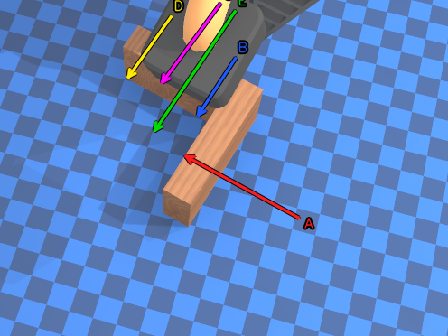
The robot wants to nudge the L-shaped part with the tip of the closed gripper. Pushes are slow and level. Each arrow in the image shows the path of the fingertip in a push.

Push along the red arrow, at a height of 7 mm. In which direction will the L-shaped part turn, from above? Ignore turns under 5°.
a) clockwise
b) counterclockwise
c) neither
a
